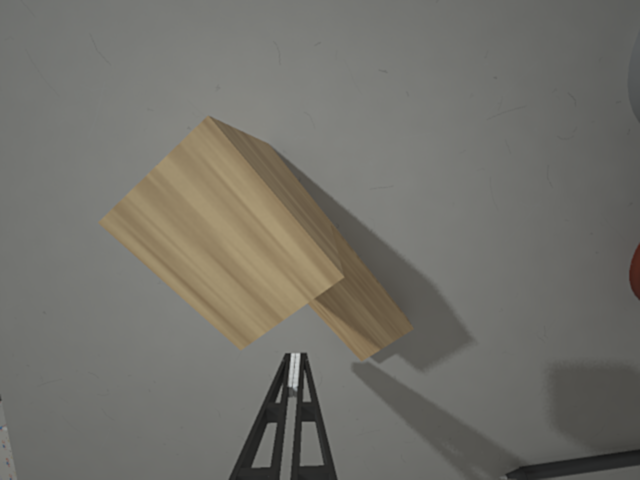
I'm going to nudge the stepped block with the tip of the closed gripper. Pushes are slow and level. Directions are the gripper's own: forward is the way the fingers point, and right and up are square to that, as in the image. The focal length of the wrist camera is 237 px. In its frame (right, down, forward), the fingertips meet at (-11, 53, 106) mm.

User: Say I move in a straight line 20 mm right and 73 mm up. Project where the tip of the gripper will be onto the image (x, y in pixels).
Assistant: (342, 192)

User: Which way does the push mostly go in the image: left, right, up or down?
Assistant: up

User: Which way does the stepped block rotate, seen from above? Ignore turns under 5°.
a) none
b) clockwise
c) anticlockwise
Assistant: c
